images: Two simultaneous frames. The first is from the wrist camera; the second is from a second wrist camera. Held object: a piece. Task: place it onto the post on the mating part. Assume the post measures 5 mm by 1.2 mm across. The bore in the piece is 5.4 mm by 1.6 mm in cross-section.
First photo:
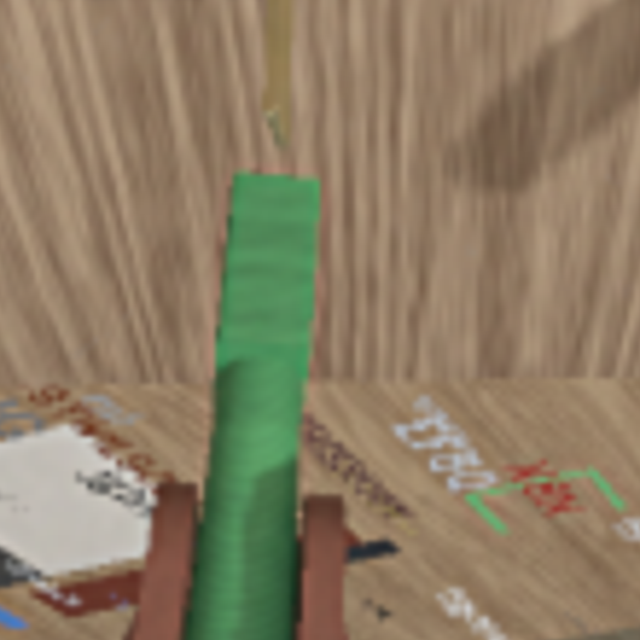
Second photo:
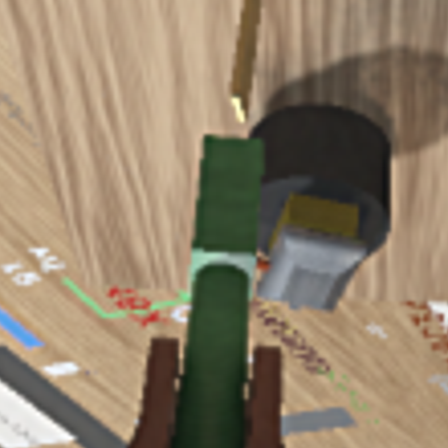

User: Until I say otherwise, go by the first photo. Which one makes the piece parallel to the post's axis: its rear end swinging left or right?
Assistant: Right
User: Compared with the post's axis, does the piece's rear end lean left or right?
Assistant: Left
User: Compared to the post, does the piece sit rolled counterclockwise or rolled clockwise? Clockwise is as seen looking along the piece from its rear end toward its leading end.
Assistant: Clockwise
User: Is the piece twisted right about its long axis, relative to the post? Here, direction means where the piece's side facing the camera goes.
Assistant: Yes
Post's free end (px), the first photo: (276, 131)
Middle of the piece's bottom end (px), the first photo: (273, 214)
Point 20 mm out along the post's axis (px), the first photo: (269, 334)
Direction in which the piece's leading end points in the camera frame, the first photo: [0.08, -0.79, 0.61]
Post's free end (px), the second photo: (238, 109)
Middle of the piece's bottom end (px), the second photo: (231, 163)
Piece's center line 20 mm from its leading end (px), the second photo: (219, 313)
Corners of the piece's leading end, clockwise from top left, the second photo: (203, 132), (264, 137), (257, 193), (200, 188)
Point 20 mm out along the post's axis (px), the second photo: (220, 243)
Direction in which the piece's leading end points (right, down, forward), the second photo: [0.08, -0.79, 0.61]
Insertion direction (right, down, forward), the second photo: [0.12, -0.77, 0.62]
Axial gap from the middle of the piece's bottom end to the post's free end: 8.6 mm
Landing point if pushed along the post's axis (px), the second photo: (238, 108)
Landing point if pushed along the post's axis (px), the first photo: (276, 131)
